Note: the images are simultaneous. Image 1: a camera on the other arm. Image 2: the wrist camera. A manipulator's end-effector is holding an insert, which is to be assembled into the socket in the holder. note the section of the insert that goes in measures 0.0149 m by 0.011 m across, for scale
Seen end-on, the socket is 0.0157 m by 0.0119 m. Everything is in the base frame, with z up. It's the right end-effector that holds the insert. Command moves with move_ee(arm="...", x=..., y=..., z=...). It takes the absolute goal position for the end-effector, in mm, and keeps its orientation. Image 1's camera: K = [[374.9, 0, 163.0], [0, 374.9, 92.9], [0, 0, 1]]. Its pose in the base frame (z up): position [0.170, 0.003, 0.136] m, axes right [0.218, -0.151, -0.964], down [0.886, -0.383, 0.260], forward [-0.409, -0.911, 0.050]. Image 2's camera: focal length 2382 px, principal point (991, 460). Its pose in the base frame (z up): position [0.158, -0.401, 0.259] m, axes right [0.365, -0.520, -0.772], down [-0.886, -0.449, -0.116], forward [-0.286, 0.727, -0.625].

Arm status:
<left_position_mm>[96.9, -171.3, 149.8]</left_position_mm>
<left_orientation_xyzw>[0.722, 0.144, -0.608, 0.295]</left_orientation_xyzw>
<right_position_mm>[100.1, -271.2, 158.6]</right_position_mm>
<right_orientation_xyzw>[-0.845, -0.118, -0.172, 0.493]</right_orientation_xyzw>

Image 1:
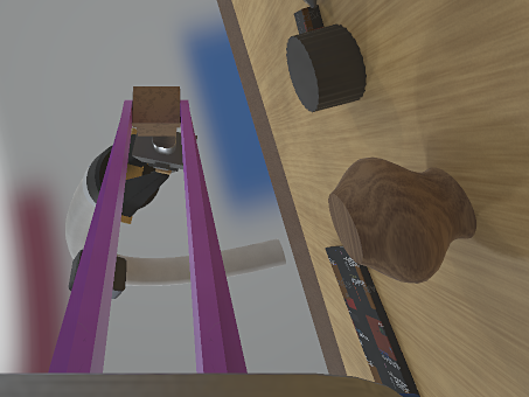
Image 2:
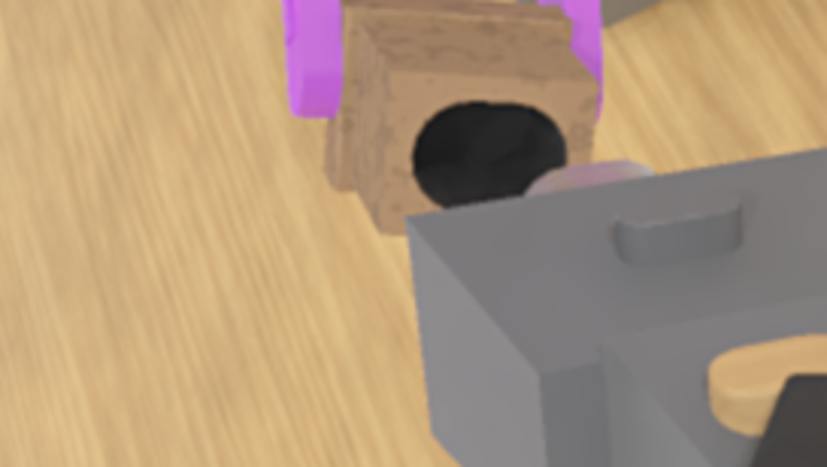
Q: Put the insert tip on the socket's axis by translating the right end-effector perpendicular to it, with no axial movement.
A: move_ee(arm="right", x=96.7, y=-270.7, z=161.7)
